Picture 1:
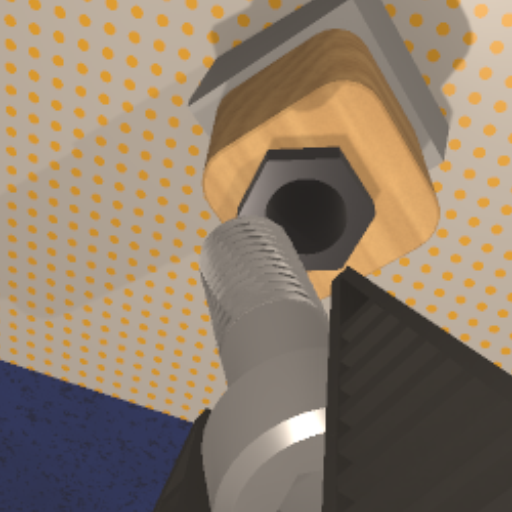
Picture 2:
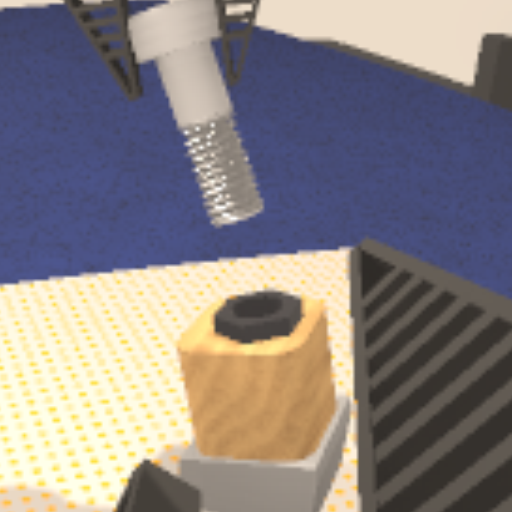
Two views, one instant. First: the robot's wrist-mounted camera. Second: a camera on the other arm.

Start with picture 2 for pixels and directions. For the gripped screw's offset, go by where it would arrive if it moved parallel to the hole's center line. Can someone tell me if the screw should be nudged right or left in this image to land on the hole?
It should be nudged right.
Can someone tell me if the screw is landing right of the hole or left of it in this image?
It's landing left of it.
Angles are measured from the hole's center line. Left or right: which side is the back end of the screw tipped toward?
Left
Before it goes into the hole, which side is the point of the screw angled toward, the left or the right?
It's angled toward the right.
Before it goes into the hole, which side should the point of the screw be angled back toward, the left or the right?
It should be angled back toward the left.
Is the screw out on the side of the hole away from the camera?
No
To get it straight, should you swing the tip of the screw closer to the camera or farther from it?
farther
